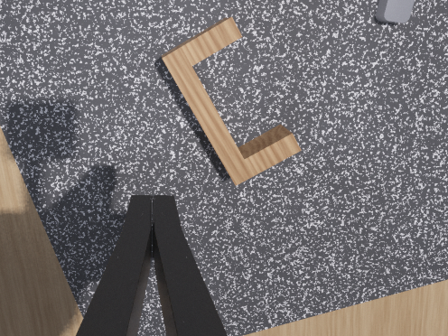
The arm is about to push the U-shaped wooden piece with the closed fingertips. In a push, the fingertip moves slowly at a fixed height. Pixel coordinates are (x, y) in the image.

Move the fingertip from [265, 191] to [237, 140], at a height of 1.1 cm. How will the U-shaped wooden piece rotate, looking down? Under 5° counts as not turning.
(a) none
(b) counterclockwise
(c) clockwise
a

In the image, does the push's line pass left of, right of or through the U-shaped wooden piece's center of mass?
Through it

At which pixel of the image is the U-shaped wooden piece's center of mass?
[220, 107]

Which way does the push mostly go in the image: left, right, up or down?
up
